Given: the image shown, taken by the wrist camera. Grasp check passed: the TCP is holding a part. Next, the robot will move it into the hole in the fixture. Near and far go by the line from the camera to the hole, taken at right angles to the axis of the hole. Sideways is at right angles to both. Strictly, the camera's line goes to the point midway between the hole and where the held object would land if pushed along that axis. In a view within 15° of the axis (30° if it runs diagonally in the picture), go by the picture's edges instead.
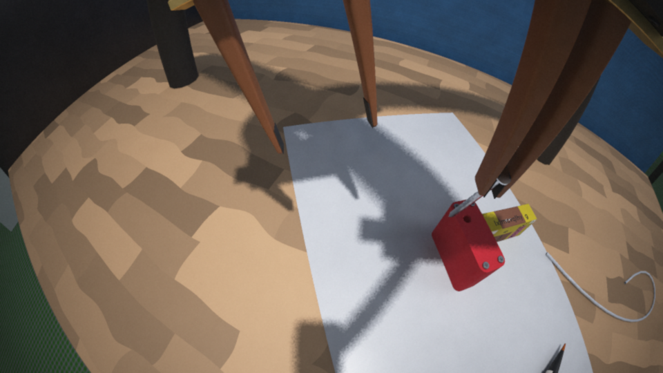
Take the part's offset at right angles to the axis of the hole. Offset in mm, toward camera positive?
21.6 mm
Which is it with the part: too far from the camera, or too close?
Too close to the camera, 21.6 mm.
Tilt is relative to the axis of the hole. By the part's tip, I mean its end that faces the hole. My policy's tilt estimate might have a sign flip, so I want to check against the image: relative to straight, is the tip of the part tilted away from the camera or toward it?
The tip is tilted away from the camera.
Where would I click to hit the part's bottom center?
(449,216)
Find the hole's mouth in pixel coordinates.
(467,218)
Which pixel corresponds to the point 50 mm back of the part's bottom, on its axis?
(479,193)
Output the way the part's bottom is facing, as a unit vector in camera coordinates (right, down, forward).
[0.06, 0.33, 0.94]
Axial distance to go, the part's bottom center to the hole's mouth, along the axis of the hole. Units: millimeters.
12.2 mm
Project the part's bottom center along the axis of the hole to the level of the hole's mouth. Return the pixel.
(442,225)
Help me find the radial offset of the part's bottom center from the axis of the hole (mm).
24.9 mm
